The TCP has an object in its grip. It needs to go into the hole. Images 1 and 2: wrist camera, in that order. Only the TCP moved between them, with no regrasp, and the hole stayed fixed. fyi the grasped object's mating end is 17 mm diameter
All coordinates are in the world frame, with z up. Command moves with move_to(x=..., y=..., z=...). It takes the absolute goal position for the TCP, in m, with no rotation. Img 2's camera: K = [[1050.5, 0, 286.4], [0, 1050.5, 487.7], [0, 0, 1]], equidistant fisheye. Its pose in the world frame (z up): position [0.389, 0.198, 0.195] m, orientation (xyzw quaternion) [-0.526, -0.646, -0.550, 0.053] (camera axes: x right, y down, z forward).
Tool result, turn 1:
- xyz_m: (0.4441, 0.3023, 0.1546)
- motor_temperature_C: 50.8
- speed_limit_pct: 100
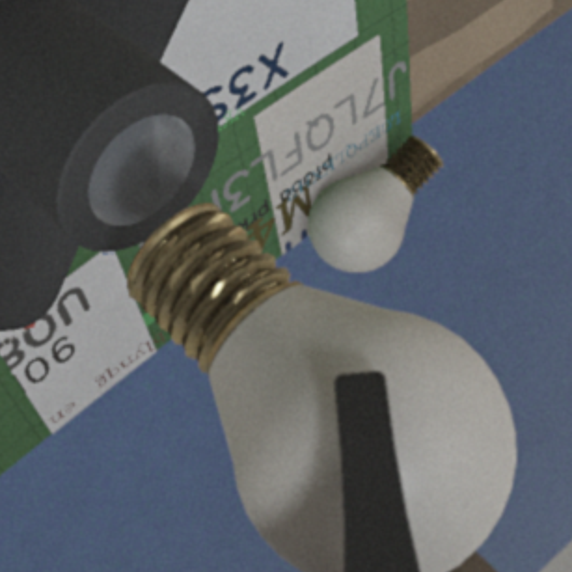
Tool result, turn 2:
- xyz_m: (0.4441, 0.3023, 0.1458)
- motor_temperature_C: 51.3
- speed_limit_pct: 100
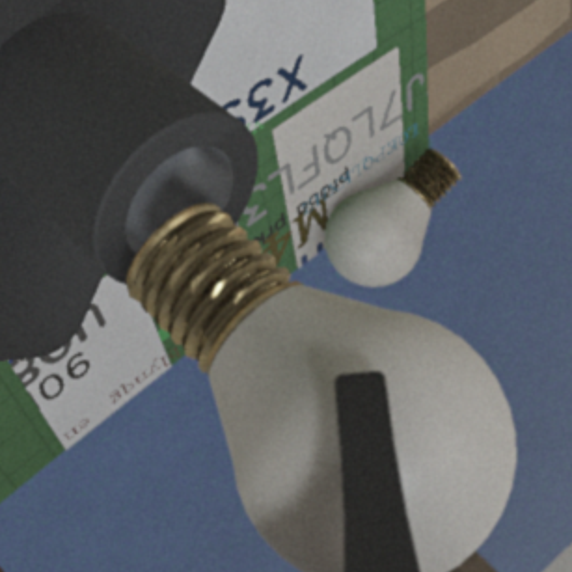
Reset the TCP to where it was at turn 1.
move_to(x=0.4441, y=0.3023, z=0.1546)
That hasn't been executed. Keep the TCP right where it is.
move_to(x=0.4441, y=0.3023, z=0.1458)
